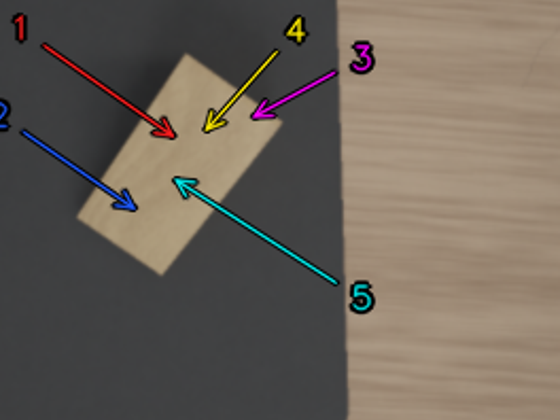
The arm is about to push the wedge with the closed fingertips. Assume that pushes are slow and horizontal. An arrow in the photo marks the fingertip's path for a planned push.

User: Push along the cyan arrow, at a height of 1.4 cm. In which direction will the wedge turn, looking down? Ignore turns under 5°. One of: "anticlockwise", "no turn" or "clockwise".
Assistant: clockwise
